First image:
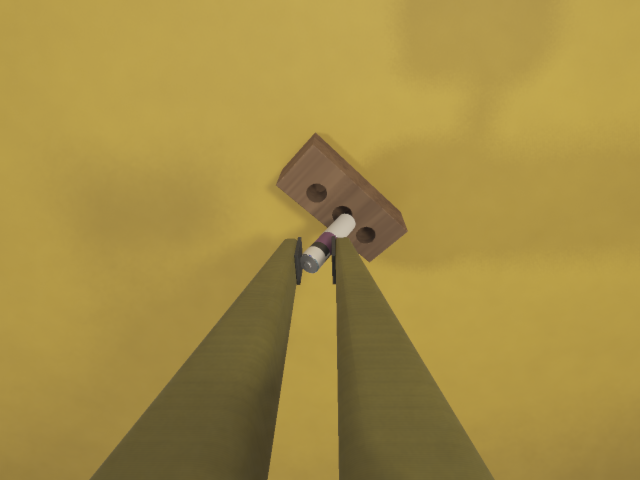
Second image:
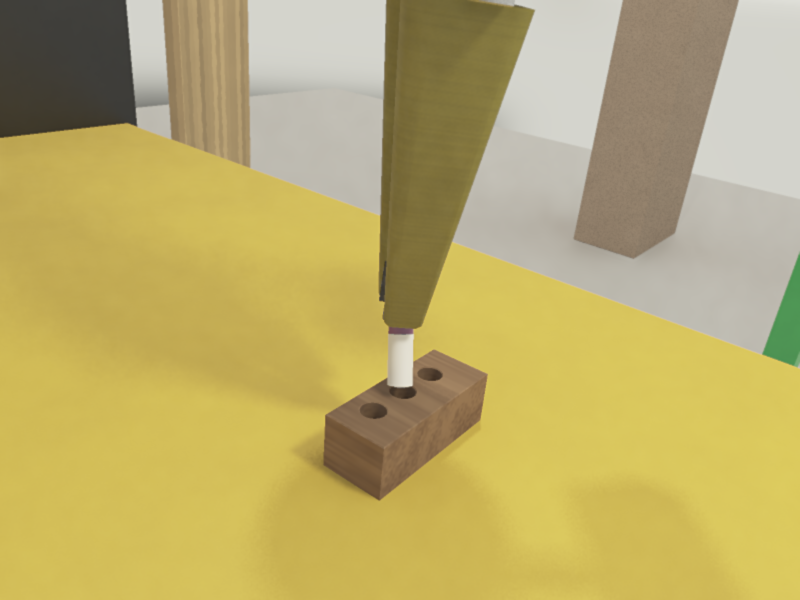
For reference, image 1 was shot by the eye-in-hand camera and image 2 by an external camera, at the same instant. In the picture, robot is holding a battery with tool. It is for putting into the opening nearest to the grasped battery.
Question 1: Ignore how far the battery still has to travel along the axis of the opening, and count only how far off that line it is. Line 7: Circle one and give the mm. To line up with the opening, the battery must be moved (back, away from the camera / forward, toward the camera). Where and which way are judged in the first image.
Forward, toward the camera, 2.1 mm
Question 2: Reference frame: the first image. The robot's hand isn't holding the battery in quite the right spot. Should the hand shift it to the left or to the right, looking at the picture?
It should shift it to the left.
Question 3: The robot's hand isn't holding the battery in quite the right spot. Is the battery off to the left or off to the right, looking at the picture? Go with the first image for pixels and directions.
It's off to the right.
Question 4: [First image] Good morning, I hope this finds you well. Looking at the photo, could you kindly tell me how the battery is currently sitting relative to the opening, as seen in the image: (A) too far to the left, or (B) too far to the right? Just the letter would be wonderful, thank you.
B
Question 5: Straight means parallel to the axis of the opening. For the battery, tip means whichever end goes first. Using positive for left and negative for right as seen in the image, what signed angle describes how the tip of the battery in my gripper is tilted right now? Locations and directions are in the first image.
-25°
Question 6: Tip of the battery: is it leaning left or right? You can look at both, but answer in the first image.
Right.
